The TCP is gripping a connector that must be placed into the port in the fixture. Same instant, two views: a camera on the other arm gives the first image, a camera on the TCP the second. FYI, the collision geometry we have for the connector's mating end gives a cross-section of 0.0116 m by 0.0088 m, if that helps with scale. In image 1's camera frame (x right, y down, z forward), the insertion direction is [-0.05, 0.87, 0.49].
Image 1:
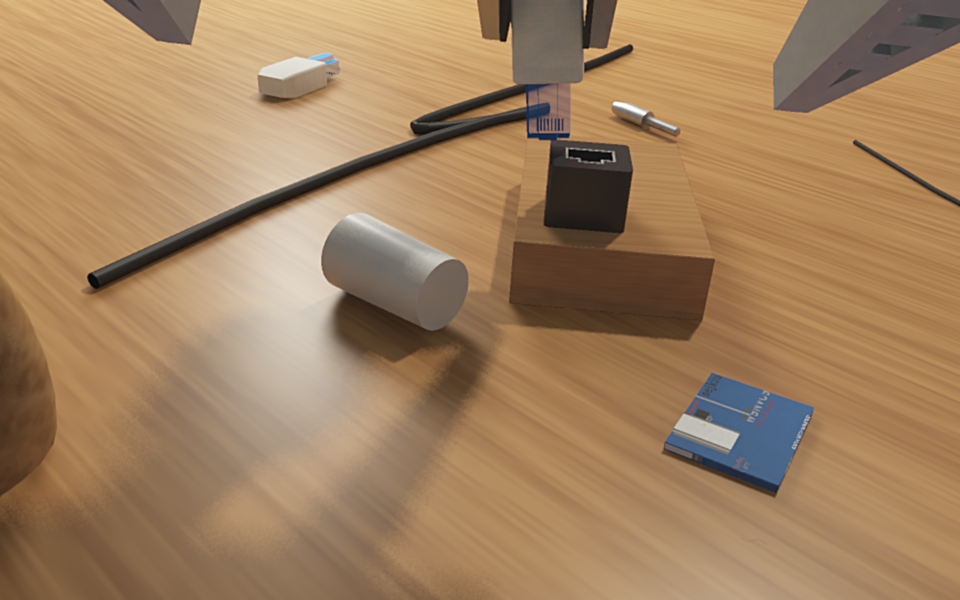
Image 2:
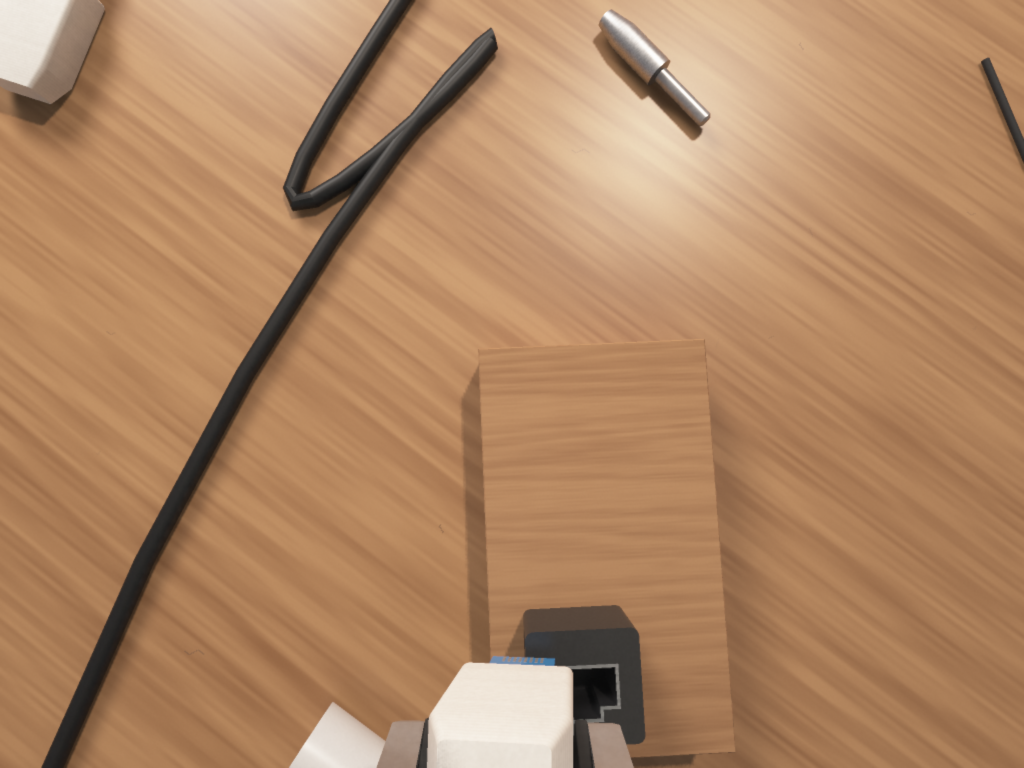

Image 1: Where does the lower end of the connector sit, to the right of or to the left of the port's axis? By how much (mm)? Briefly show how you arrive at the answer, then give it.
Tip at [549, 135], port at [590, 154]
Gap along the axis ≈ 3.2 mm
Pushed straight in, it lands at [548, 146]
Its miss has a component of 43.0 px to the left
Scale that way ≈ 3.67 px/mm
Offset = 43.0 / 3.67 = 11.7 mm
=> left, 11.7 mm

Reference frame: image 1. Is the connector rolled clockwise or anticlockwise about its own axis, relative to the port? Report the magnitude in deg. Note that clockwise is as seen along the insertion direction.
clockwise, 3 degrees

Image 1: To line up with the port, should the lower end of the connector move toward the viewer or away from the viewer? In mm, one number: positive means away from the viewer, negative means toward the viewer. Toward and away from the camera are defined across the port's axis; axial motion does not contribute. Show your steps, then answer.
Image 1: tip at [549, 135], port at [590, 154]
Image 2: tip at [523, 675], port at [584, 687]
Let g be the gap along the axis, d the offset away from image 1's camera, and s the offset to the right in image 1
s ≈ -11.7 mm
In image 1 it looks 4.0 mm out along the axis: 0.94 g + 0.33 d + 0.01 s = 4.0
In image 2 it looks -5.2 mm out along the axis: 0.35 g - 0.89 d + 0.28 s = -5.2
Solving: g = 3.2 mm, d = 3.4 mm
=> -3.4

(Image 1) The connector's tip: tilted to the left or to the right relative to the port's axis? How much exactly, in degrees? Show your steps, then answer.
Tip at [549, 135]
30 mm back along its center line: [548, 21]
If it were straight, that would be at [559, 23]
The difference has a component of 11.9 px to the left
At about 3.87 px/mm, that's 11.9 / 3.87 = 3.1 mm
Its back end leans asin(3.1 / 30) = 6° that way, so its tip points to the right
=> right, 6 degrees

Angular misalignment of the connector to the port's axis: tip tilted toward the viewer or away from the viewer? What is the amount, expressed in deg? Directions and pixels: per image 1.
toward, 5 degrees
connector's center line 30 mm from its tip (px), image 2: [507, 733]
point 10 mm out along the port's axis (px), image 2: [591, 709]
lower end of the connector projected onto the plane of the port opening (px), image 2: [523, 669]

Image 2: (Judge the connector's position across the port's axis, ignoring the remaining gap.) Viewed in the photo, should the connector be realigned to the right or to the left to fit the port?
Right

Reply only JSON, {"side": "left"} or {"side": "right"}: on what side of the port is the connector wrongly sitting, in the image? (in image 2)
{"side": "left"}
